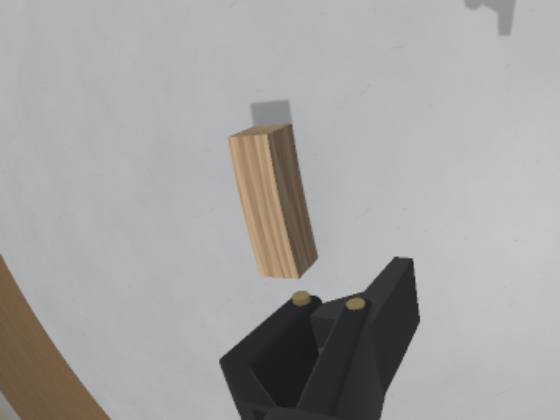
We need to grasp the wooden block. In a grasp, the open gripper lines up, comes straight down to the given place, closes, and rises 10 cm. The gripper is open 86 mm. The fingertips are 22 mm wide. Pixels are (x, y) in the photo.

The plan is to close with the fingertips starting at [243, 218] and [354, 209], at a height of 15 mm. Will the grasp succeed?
Yes
